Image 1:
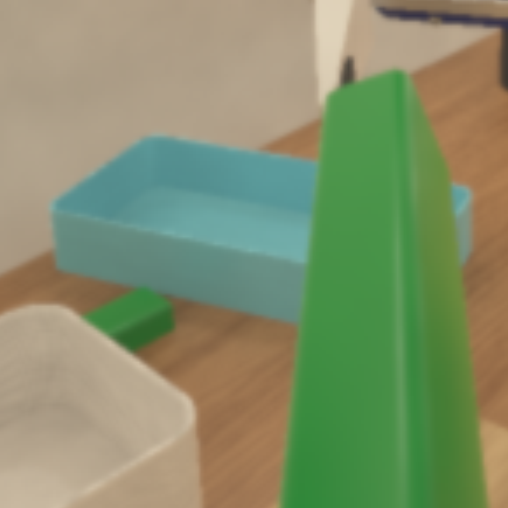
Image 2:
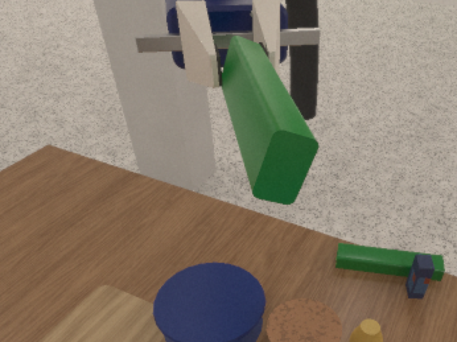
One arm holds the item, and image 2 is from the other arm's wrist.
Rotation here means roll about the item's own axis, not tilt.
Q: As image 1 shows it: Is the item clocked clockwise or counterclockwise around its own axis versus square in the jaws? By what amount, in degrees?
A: 20.7° counterclockwise
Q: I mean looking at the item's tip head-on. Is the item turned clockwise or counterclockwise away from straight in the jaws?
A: clockwise
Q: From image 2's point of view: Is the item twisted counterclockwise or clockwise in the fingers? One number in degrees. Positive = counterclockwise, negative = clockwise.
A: -20.7
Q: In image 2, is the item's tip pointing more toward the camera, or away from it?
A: toward
